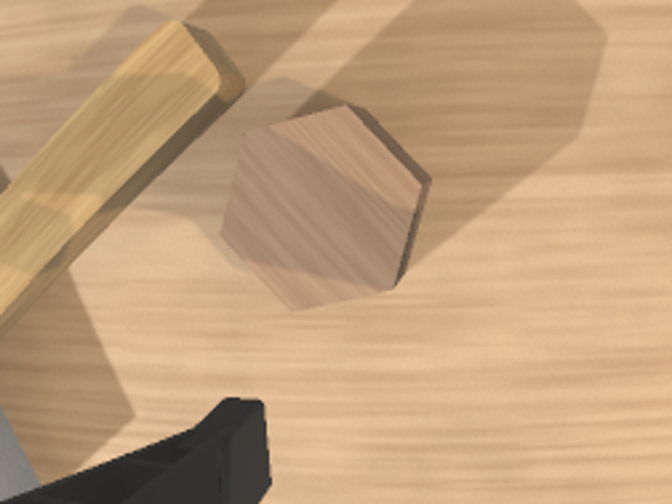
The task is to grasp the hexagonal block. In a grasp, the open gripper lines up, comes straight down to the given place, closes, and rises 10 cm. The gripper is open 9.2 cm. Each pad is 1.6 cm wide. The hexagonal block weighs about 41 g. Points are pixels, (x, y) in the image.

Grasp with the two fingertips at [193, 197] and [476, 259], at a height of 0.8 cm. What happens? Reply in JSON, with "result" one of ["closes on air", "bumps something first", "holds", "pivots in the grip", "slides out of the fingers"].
{"result": "holds"}
